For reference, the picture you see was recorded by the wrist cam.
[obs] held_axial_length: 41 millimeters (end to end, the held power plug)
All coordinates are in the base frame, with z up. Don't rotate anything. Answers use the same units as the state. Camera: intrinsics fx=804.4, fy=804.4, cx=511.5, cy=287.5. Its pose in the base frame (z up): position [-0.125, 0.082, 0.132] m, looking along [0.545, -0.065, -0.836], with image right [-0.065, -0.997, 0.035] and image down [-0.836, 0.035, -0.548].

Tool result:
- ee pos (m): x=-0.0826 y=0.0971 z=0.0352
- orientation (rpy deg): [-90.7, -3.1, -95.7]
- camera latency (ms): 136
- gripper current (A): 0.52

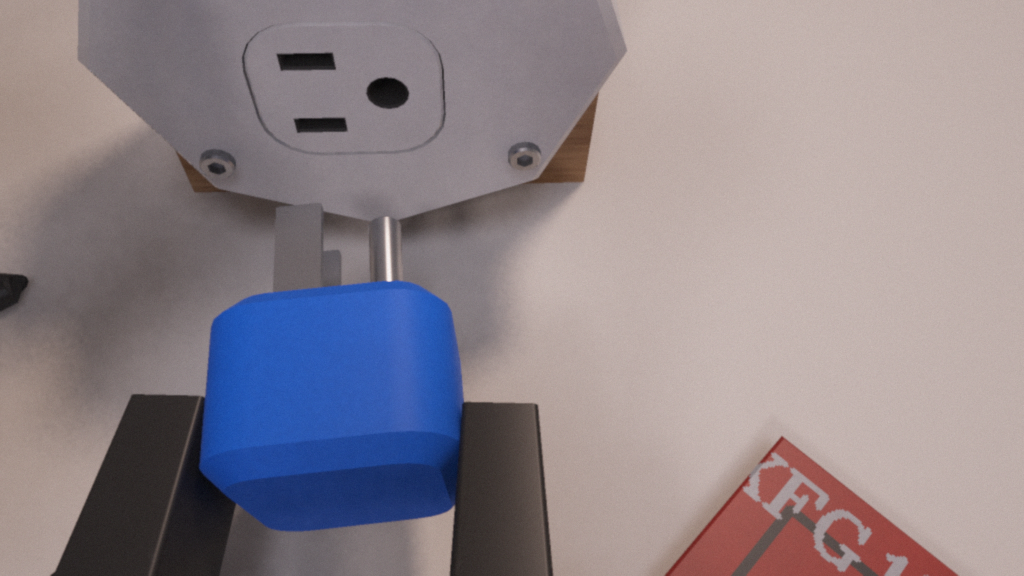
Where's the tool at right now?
x=-0.0826 y=0.0971 z=0.0352

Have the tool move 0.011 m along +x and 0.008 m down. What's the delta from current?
x=0.0110 y=0.0000 z=-0.0080

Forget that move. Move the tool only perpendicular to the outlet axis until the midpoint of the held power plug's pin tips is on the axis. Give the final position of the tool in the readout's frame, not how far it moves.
x=-0.0826 y=0.0961 z=0.0449
